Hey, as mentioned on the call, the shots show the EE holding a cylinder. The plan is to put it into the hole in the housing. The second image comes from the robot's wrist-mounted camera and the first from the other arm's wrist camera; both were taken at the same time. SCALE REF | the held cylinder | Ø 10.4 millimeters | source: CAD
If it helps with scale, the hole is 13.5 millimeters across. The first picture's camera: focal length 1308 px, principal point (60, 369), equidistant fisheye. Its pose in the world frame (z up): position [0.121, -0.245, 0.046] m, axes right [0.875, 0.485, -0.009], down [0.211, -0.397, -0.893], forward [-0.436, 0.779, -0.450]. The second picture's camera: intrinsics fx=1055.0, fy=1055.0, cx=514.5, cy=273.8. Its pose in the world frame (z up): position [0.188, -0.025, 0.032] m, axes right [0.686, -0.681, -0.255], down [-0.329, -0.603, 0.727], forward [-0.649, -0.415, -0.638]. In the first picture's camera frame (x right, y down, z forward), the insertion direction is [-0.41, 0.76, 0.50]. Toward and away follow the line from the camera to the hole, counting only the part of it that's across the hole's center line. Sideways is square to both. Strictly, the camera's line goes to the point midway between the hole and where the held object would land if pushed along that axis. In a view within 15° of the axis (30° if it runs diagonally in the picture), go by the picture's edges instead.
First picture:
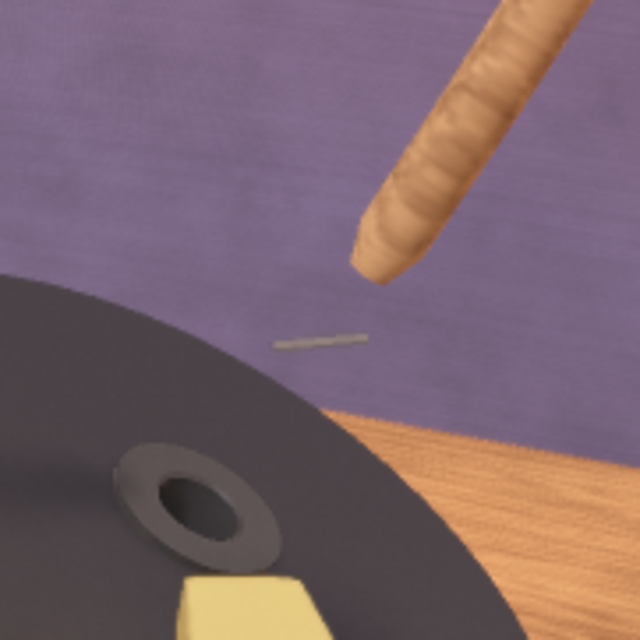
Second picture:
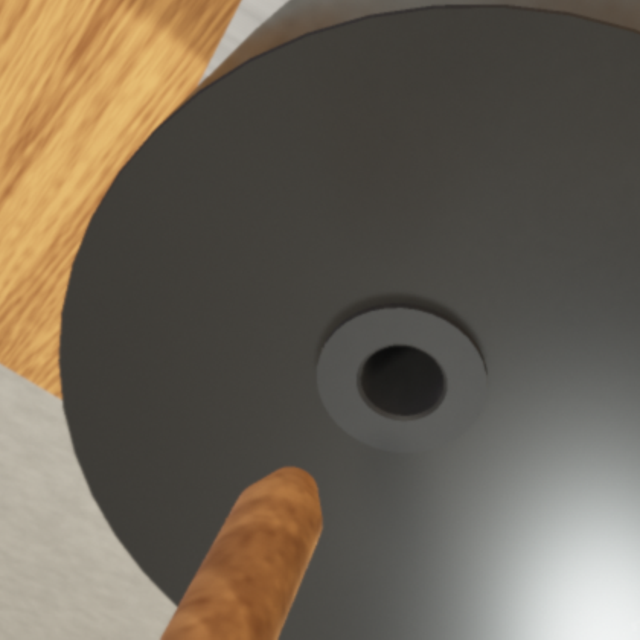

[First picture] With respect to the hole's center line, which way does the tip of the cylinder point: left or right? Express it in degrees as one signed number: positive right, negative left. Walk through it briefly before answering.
Tip at (368, 273)
30 mm back along its center line: (484, 99)
If it were straight, that would be at (478, 98)
The difference has a component of 5.6 px right
At about 7.33 px/mm, that's 5.6 / 7.33 = 0.8 mm
Its tail end leans asin(0.8 / 30) = 2° that way, so its tip points left
So: -2
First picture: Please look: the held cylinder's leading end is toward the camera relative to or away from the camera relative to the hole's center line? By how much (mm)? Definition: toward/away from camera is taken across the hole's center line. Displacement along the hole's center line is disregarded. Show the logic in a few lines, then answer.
The first picture: tip at (368, 273), hole at (200, 505)
The second picture: tip at (292, 488), hole at (401, 383)
Let g be the gap along the axis, d the offset away from the first picture's camera, and s the offset to the right in the first picture
s ≈ 1.9 mm
In the first picture it looks 40.8 mm out along the axis: 0.85 g + 0.53 d = 40.8
In the second picture it looks -10.2 mm across the axis (right is positive): -0.87 d + 0.5 s = -10.2
Solving: g = 40.0 mm, d = 12.8 mm
So: Away, 12.8 mm
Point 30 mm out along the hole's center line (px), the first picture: (302, 349)
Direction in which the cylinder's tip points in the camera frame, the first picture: [-0.47, 0.78, 0.42]
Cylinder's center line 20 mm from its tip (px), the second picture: (241, 594)
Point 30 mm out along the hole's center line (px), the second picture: (375, 502)
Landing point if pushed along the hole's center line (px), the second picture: (347, 327)
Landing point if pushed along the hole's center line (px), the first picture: (235, 476)
